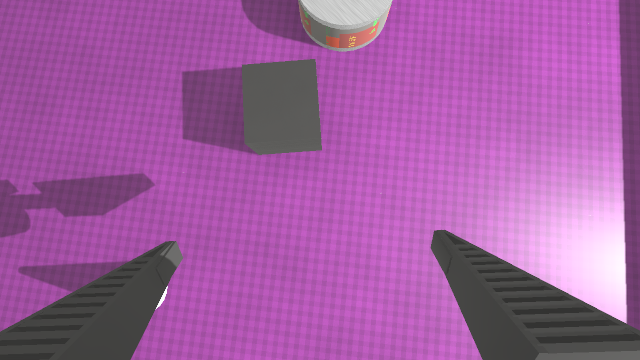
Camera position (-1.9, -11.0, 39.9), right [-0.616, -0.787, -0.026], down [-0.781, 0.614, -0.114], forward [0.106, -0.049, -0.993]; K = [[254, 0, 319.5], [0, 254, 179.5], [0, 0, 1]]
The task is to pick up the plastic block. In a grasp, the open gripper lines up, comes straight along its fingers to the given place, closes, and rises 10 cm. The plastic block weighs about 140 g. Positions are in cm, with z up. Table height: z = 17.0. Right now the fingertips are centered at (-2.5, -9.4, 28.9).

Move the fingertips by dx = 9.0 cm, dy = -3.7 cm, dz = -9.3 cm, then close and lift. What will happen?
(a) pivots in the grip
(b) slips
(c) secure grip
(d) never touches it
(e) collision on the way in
c

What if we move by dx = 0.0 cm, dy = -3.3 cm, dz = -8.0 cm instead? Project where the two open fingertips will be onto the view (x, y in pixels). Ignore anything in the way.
(277, 204) and (421, 198)

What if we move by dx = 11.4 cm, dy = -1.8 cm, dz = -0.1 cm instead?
(78, 34) and (300, 21)

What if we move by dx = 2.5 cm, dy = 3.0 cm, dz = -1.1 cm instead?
(112, 242) and (338, 233)

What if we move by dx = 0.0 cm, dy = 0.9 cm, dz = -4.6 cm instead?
(211, 247) and (388, 239)

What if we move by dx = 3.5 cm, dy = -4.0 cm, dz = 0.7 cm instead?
(201, 126) and (457, 113)

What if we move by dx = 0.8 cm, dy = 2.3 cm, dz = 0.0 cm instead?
(125, 268) and (376, 259)

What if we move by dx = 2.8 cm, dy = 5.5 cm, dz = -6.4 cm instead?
(144, 252) and (302, 246)

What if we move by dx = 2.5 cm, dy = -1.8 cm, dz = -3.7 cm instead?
(217, 186) and (401, 177)
